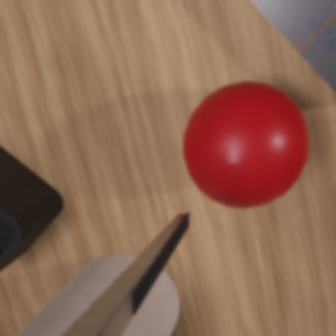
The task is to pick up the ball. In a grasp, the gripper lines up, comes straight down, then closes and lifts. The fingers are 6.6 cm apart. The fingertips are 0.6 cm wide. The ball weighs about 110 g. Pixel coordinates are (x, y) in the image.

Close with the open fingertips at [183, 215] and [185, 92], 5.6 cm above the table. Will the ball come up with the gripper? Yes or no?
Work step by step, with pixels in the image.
Way in: clear.
The fingers overlap it by 0.3 cm from their tips.
They meet a corner or a slope.
That's too steep for friction to hold.
Answer: No
